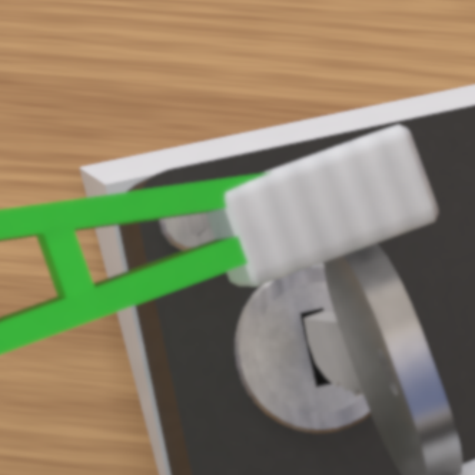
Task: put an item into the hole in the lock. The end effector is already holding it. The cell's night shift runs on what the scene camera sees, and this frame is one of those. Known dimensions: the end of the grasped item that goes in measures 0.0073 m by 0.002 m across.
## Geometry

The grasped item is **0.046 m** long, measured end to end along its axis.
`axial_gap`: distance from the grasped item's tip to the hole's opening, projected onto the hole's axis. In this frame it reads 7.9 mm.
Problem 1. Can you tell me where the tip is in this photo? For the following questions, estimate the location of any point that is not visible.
(321, 349)

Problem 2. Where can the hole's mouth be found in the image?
(319, 347)

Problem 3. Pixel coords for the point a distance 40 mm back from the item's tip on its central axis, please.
(399, 364)

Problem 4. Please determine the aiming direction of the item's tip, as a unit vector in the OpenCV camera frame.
[-0.08, 0.11, 0.99]

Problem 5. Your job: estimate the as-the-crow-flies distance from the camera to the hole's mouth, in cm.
23.8 cm

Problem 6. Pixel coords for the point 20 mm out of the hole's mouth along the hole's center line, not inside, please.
(353, 354)

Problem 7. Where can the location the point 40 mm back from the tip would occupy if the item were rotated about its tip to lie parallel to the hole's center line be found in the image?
(399, 364)

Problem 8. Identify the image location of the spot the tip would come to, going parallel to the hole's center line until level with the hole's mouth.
(309, 346)

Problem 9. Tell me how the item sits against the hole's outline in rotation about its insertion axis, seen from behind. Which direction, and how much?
Counterclockwise, 7.8 degrees
